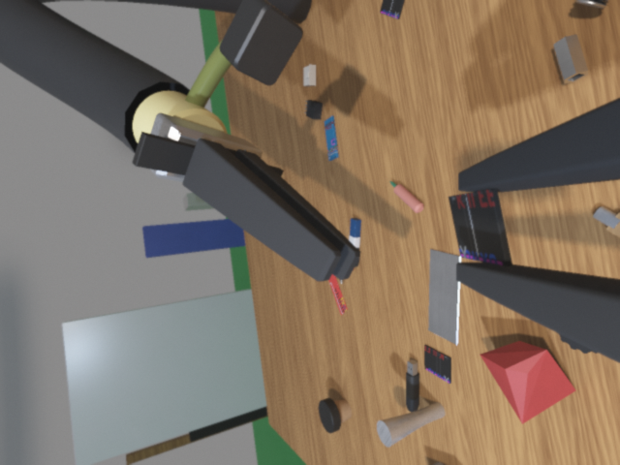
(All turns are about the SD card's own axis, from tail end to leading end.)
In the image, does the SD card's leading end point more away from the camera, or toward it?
away
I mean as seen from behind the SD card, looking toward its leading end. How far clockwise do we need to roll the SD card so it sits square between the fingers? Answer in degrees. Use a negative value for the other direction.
13
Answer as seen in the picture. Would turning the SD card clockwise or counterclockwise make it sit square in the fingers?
clockwise
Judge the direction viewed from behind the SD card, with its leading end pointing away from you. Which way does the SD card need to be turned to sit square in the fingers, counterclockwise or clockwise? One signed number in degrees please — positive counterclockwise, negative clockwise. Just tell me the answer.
-13
